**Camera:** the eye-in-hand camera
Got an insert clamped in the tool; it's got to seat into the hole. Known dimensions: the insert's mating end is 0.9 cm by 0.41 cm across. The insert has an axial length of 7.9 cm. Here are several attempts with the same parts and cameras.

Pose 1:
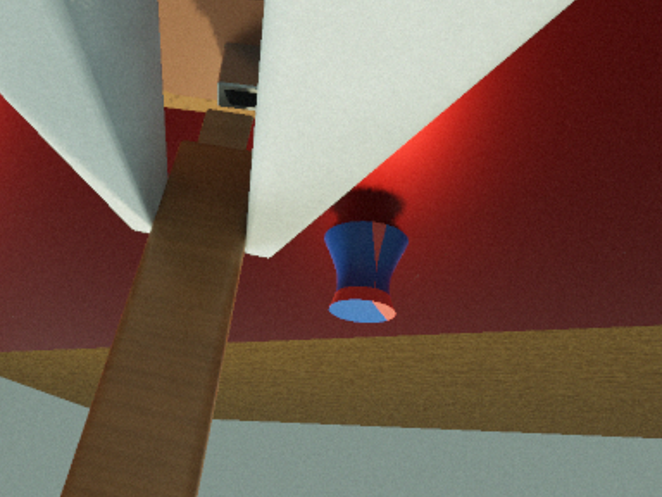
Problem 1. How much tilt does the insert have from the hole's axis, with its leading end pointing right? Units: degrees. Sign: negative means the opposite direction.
4
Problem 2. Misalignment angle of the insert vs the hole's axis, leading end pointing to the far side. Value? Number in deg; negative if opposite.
0
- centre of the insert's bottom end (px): (230, 118)
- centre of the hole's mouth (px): (248, 99)
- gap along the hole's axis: 1.7 mm

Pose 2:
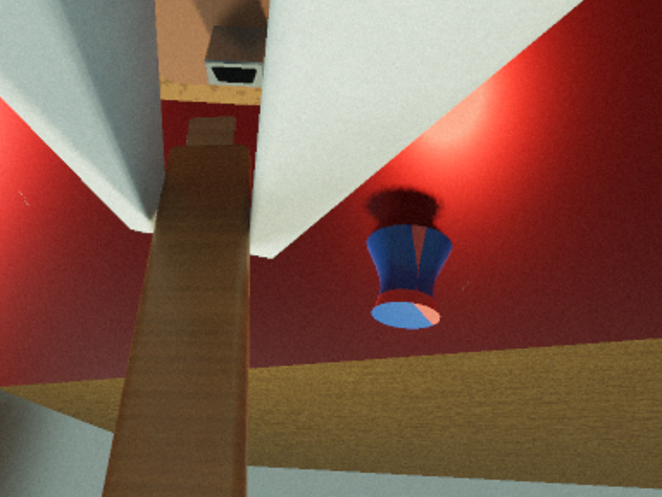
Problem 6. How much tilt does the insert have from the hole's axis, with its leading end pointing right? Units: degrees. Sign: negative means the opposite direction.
-5
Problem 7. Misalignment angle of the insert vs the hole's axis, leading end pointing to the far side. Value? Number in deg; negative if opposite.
8
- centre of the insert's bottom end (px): (213, 124)
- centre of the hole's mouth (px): (234, 75)
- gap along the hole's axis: 11.5 mm

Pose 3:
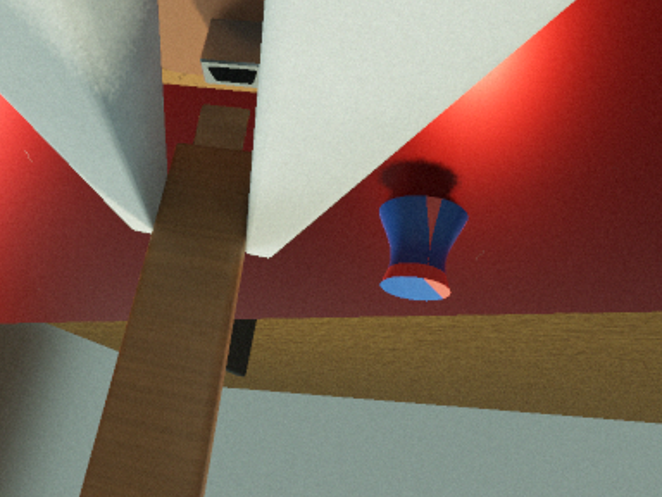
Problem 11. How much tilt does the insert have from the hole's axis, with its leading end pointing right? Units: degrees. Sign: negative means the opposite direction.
-1
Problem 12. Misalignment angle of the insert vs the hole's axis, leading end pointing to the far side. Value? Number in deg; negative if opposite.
-6
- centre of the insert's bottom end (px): (227, 111)
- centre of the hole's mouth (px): (233, 75)
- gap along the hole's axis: 6.4 mm

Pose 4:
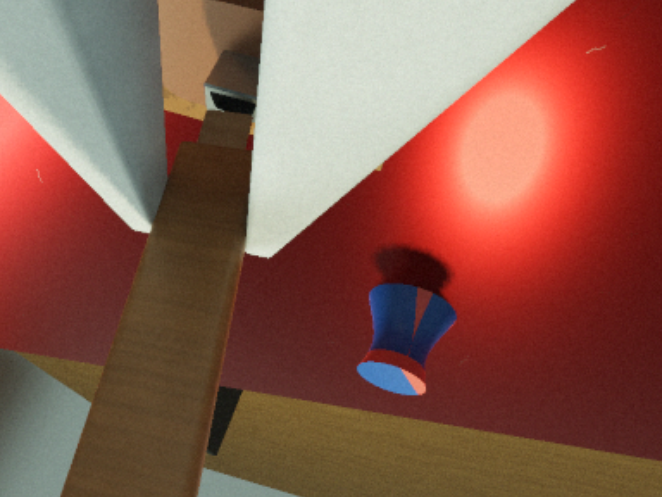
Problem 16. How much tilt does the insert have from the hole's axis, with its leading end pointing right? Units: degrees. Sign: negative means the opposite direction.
-11
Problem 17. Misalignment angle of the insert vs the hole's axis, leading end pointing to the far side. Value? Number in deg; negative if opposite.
0
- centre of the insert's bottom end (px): (230, 118)
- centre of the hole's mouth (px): (233, 105)
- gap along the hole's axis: 1.7 mm

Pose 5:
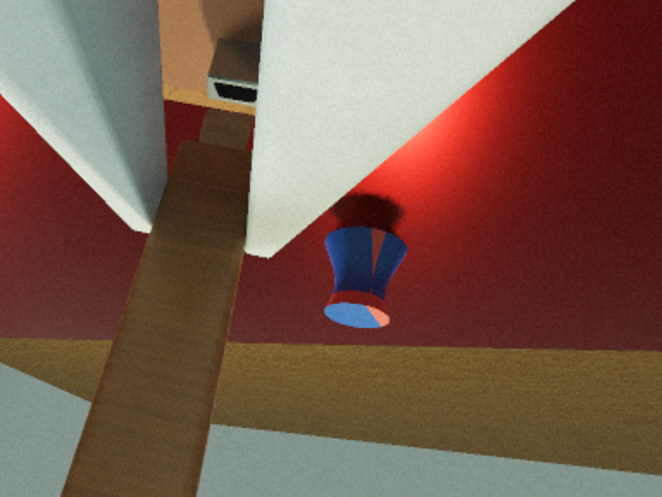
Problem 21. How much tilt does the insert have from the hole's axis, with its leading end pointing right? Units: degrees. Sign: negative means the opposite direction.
0
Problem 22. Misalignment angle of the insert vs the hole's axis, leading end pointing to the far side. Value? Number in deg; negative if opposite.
0
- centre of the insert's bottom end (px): (230, 118)
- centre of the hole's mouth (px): (236, 93)
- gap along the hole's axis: 6.1 mm

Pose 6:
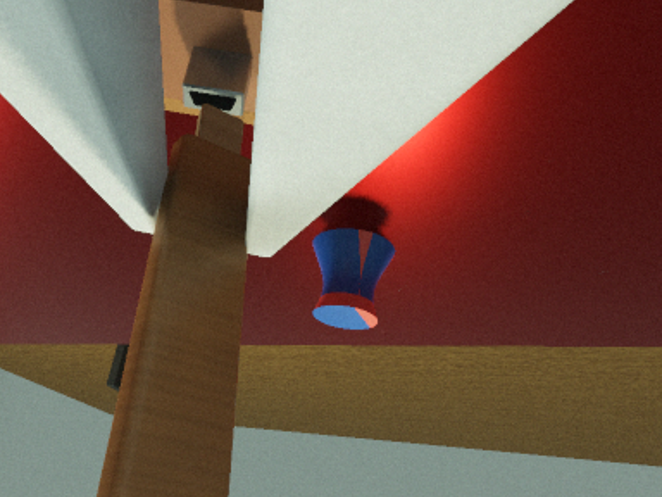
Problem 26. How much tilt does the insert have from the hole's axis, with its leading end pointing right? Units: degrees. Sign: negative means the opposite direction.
-5
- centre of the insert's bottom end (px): (219, 116)
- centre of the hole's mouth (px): (212, 101)
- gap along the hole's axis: 3.3 mm

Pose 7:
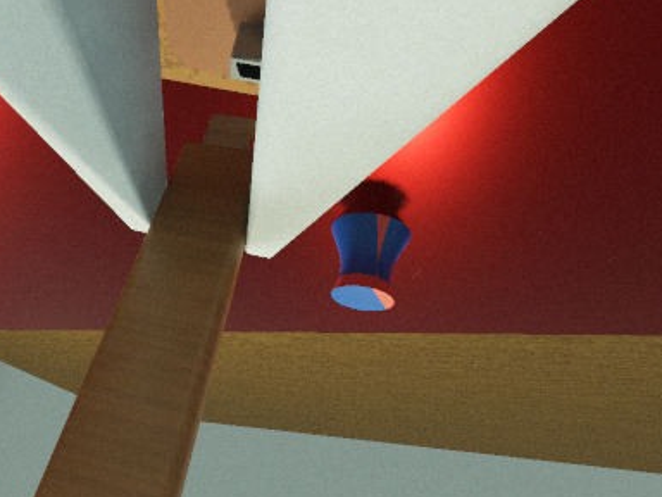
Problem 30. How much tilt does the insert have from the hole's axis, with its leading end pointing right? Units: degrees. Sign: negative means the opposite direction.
3
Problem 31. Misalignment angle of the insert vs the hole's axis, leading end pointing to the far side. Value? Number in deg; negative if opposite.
5
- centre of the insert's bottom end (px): (235, 123)
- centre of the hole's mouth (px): (257, 72)
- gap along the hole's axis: 16.4 mm

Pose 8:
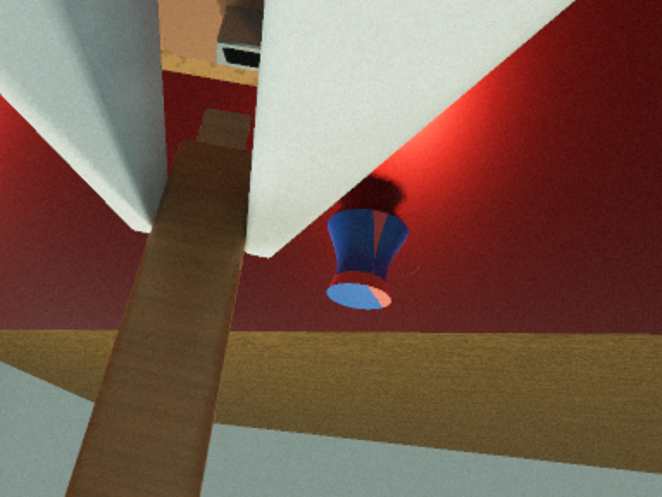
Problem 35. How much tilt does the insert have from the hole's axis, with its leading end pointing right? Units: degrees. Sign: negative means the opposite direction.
-1
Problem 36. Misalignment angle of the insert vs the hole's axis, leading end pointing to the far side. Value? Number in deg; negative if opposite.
0
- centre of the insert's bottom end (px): (228, 118)
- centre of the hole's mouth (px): (244, 58)
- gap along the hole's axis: 14.8 mm
